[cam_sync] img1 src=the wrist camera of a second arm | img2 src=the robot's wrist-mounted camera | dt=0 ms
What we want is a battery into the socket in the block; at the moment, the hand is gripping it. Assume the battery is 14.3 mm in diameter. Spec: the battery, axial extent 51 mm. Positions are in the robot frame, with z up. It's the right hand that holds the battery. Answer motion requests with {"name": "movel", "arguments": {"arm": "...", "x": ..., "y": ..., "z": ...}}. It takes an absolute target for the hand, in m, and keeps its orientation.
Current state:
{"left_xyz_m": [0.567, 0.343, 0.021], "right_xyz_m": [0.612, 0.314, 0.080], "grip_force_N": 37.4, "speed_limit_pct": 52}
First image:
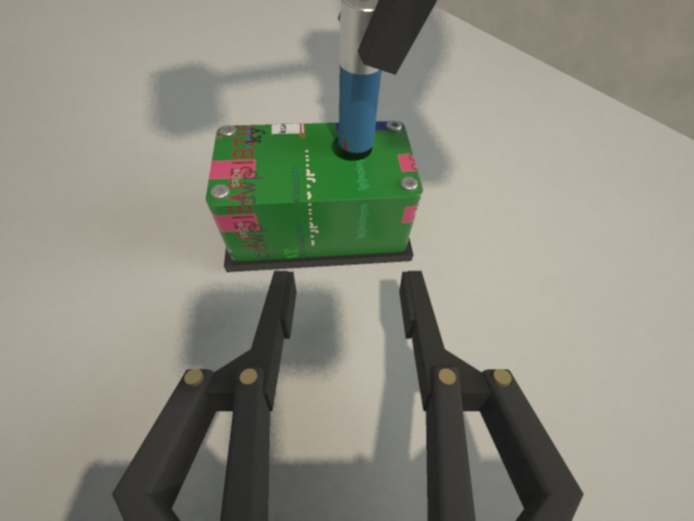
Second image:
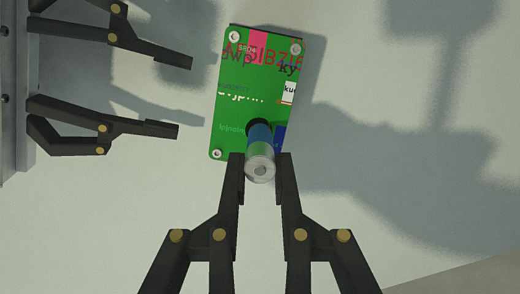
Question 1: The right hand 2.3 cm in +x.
{"name": "movel", "arguments": {"arm": "right", "x": 0.635, "y": 0.314, "z": 0.080}}
